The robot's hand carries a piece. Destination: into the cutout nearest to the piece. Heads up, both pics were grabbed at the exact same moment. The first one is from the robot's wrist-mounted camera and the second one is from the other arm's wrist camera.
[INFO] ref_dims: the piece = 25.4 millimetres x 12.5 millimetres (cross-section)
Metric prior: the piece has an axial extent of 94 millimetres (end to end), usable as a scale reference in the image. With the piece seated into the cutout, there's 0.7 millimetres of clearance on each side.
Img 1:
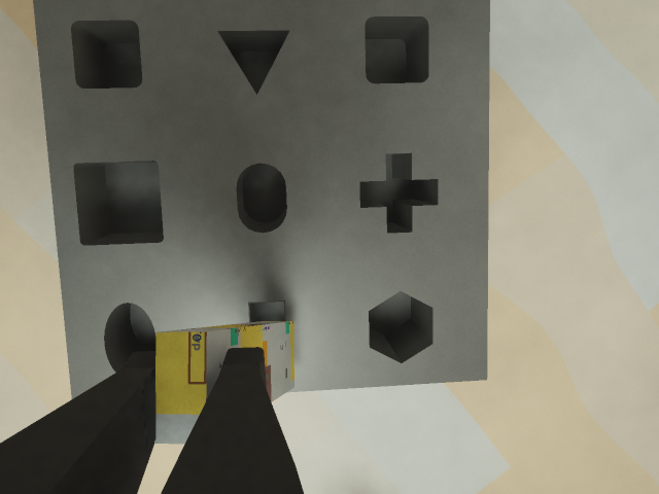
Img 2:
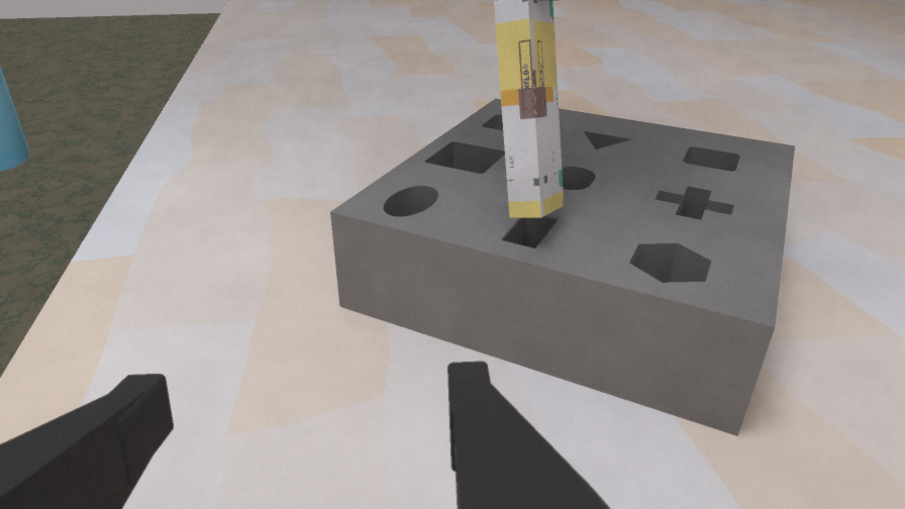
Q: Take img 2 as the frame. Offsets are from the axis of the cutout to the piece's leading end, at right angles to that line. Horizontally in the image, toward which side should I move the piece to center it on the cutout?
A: The left.
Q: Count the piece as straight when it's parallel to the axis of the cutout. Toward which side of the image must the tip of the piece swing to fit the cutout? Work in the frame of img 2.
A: Left
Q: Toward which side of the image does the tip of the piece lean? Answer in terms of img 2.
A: Right
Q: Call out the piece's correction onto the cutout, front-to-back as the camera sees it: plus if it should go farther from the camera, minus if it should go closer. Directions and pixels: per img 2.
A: +5.7 mm
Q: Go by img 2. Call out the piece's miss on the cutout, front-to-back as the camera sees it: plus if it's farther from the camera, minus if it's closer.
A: -5.7 mm
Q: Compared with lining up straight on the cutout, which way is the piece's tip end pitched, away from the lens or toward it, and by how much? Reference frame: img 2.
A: Toward the lens, 18°
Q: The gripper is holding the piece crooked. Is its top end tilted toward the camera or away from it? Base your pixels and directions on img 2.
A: away
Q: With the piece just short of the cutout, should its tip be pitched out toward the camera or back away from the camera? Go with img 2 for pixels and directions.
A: Back away from the camera
